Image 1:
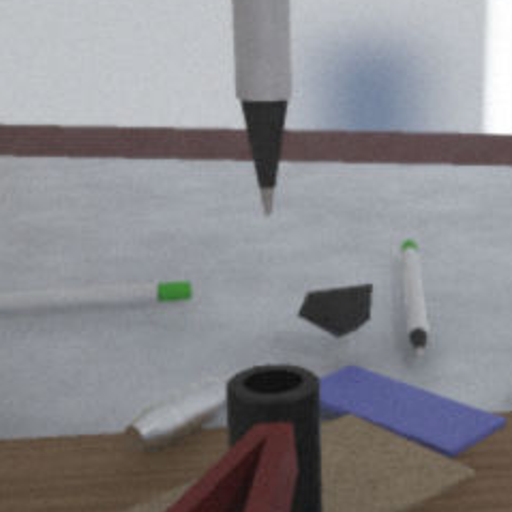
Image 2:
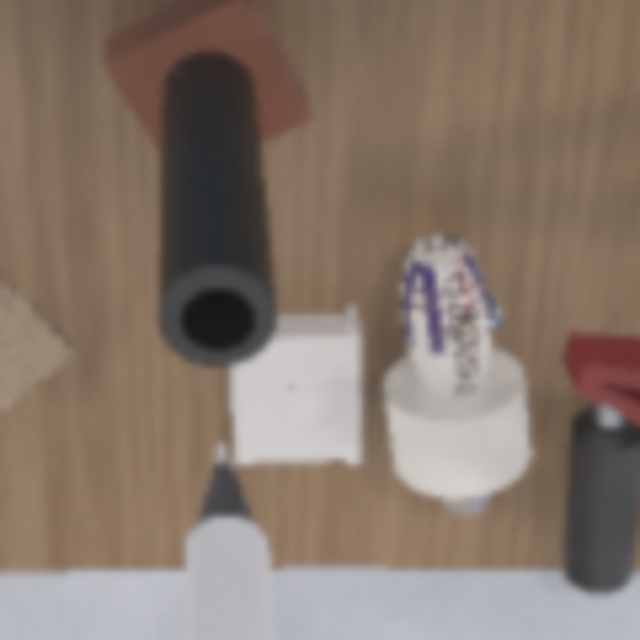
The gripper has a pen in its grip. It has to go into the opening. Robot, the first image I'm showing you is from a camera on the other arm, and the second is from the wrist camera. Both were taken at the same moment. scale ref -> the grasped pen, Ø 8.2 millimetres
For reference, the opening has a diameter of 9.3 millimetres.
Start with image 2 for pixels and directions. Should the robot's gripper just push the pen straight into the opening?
Yes. It's lined up and straight, so guide it straight in.
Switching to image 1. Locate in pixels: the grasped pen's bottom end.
[268, 215]
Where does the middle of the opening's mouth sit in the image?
[273, 381]
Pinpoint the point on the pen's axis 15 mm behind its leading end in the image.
[264, 115]
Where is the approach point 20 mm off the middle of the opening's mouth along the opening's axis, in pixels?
[269, 258]
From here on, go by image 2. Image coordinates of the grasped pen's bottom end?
[222, 446]
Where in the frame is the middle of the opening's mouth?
[218, 320]
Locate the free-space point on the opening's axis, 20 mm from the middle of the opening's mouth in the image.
[221, 412]
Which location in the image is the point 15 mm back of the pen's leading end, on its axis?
[226, 532]
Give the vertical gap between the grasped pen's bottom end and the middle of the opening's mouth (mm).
26.7
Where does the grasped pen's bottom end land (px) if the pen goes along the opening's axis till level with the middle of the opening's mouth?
[217, 319]
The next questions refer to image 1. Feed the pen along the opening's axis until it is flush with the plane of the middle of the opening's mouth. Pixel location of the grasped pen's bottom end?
[273, 381]
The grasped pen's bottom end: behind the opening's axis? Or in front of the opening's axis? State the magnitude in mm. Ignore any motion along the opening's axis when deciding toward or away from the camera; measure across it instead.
0.1 mm behind
